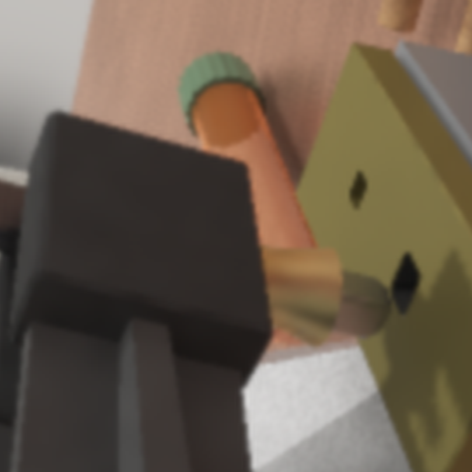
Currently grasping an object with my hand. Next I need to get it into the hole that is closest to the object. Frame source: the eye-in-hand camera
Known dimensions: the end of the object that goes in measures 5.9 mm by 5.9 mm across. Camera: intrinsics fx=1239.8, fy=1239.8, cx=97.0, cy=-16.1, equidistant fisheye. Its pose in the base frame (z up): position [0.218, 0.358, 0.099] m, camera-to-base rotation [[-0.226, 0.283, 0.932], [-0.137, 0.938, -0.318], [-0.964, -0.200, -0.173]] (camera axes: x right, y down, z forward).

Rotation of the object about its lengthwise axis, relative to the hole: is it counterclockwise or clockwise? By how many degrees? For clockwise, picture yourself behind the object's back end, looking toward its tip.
Can't tell exactly from this view: somewhere between 33 degrees clockwise and 0 degrees. A closer look or another angle would help.
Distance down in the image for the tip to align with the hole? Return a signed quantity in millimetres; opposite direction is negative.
-3.6
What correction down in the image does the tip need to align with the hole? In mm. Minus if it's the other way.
-3.6
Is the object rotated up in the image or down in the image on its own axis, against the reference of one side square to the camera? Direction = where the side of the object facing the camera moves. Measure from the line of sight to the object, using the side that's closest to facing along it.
Down
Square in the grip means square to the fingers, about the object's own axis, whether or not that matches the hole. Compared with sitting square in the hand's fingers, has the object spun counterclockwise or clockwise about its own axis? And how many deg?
Can't tell exactly from this view: probably between 6 degrees clockwise and 27 degrees counterclockwise. A closer look or another angle would help.
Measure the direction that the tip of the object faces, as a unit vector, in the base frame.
[-0.03, 0.10, -0.99]
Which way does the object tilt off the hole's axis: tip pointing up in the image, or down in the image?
Down
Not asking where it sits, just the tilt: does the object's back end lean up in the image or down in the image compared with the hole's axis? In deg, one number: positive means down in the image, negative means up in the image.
-5
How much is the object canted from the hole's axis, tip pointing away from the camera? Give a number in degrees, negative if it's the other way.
-2
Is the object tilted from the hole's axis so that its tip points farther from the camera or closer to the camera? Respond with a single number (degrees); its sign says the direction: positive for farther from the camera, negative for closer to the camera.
-2
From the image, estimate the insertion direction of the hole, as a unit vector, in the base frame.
[0.00, 0.00, -1.00]
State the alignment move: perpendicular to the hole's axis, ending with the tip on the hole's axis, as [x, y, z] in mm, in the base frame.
[-0.2, -3.6, 0.0]
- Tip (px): [381, 310]
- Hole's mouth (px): [405, 283]
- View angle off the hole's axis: 64 degrees
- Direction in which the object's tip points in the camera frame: [0.95, 0.28, 0.11]
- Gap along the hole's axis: 2.6 mm
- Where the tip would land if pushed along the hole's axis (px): [401, 313]
